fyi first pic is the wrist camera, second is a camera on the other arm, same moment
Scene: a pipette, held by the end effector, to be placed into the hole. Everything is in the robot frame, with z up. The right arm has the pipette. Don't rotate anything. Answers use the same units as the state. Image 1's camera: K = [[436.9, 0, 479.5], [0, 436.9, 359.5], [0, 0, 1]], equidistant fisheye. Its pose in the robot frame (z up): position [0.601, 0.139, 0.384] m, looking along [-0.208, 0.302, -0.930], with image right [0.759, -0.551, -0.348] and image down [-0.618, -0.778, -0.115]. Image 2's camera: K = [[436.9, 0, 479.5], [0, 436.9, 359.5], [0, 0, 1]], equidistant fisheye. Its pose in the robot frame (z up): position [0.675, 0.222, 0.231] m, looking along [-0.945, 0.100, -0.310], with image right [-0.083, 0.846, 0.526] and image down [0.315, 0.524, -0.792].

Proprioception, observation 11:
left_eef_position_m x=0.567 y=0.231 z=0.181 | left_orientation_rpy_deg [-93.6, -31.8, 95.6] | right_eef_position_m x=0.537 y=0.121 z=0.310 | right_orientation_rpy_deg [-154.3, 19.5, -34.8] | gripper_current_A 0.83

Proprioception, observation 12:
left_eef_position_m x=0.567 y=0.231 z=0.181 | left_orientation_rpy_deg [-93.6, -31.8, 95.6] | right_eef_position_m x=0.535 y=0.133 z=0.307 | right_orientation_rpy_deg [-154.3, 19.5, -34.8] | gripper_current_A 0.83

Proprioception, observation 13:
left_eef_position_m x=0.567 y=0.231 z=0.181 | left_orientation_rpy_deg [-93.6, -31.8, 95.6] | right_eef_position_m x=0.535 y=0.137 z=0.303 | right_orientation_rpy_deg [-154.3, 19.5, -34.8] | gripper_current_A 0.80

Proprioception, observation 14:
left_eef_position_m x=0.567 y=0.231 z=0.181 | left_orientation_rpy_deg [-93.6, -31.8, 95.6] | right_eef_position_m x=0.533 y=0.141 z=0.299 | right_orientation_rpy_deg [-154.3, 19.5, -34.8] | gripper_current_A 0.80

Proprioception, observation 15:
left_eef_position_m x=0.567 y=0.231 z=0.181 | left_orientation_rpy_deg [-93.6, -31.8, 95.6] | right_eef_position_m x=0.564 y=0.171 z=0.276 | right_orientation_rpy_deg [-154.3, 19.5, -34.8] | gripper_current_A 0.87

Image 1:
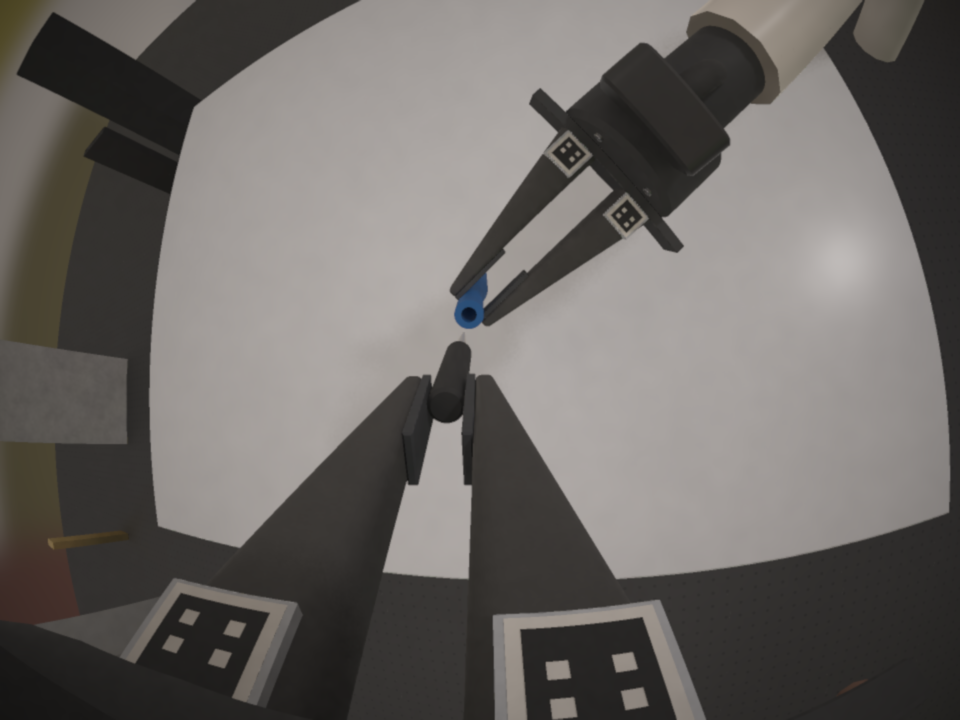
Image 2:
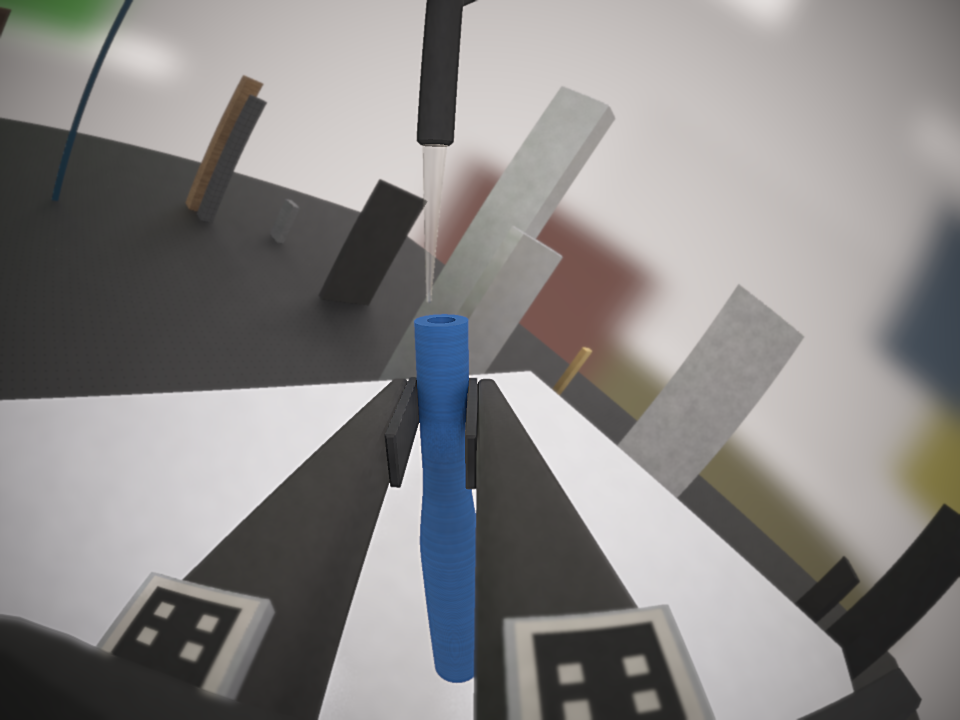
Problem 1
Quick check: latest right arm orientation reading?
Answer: [-154.3, 19.5, -34.8]
